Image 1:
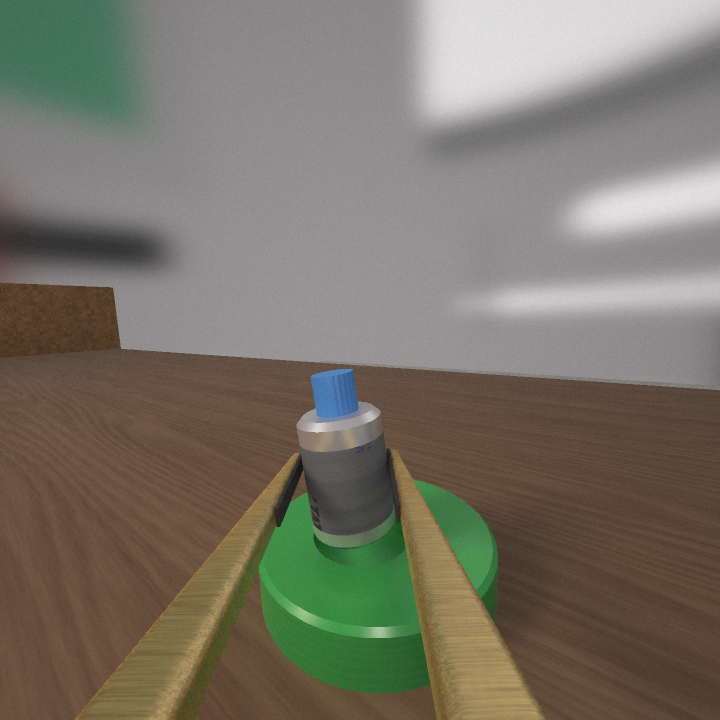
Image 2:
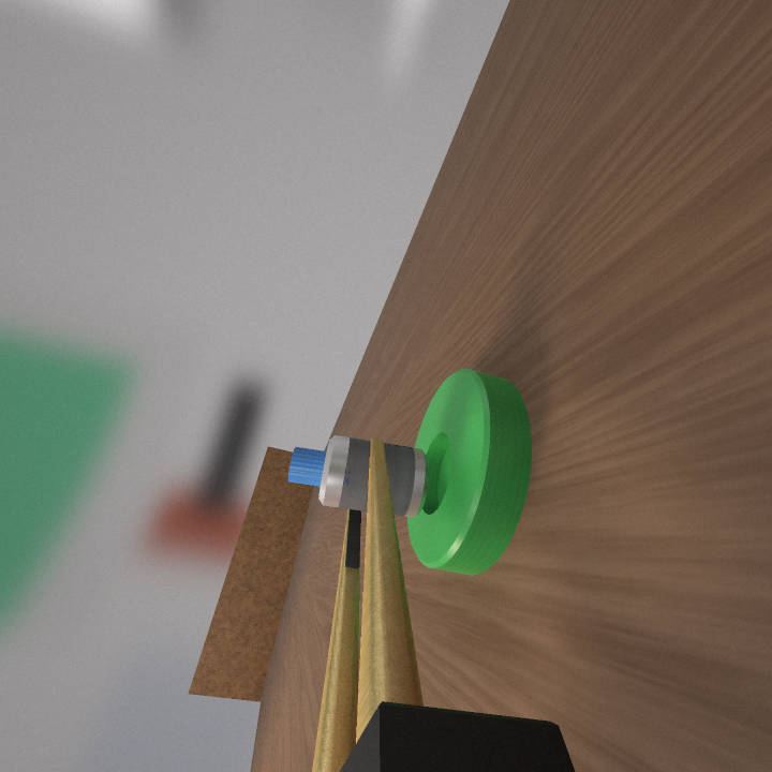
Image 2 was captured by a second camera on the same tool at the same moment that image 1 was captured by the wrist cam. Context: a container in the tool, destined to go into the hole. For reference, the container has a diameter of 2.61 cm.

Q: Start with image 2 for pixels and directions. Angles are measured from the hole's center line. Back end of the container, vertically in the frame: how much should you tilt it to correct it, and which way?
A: 4.2°, up

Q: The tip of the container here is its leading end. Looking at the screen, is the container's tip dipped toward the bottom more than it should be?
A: No

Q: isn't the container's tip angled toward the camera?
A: yes

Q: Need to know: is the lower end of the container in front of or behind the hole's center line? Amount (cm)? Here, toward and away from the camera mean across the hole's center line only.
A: In front, 0.35 cm

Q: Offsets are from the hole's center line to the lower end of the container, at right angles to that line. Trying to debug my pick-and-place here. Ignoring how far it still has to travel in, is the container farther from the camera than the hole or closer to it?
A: Closer
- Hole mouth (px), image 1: x=362, y=530
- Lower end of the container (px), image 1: x=355, y=525
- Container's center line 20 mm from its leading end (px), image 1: x=346, y=466
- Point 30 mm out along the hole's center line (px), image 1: x=358, y=446
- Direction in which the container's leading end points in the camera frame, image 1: [0.14, 0.98, 0.11]
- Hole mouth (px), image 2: x=434, y=472
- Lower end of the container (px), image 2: x=421, y=482
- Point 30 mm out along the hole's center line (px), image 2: x=363, y=455
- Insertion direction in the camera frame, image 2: [0.95, 0.25, 0.16]
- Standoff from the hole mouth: 0.59 cm
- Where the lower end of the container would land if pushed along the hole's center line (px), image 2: x=435, y=486
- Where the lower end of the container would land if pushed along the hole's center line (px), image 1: x=356, y=542

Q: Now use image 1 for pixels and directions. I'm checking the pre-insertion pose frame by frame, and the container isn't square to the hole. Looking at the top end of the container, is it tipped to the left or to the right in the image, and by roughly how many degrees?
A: To the left, about 5.8°

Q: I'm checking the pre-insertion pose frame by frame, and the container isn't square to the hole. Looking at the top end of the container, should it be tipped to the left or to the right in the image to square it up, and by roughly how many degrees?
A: To the right, about 5.8°

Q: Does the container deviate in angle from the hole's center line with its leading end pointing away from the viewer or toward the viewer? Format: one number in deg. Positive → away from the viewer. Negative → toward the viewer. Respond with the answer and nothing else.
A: -0.9
